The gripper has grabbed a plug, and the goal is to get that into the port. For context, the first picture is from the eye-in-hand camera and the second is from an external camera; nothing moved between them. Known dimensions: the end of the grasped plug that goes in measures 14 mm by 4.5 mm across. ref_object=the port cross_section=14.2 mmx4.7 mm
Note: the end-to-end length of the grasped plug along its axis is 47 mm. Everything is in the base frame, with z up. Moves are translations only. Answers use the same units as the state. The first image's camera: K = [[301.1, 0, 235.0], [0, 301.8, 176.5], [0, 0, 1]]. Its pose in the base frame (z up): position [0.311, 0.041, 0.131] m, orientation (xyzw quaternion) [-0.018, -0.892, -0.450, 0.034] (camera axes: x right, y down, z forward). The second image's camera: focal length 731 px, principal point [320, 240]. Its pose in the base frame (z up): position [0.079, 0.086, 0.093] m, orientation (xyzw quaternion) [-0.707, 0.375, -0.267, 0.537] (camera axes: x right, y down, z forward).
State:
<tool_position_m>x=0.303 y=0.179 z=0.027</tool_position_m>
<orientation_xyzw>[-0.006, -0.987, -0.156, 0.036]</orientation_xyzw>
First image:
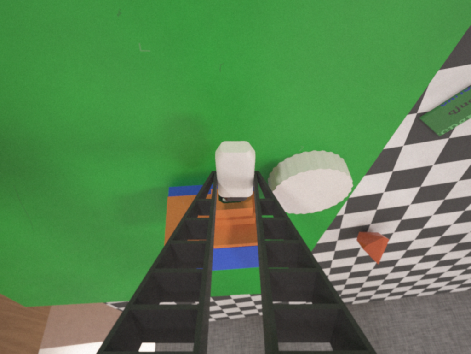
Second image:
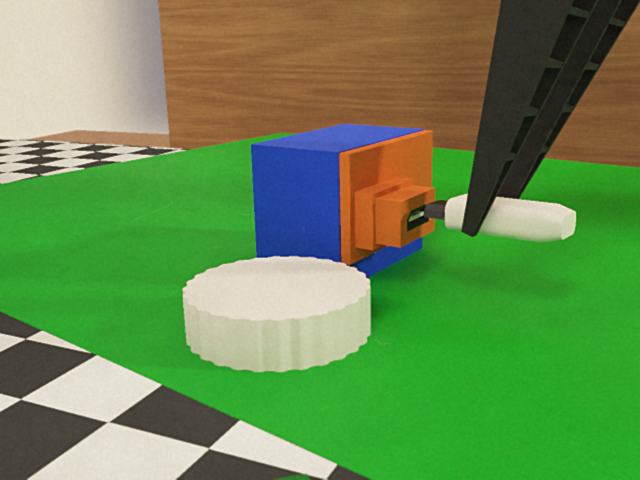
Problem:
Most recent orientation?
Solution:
[-0.006, -0.987, -0.156, 0.036]
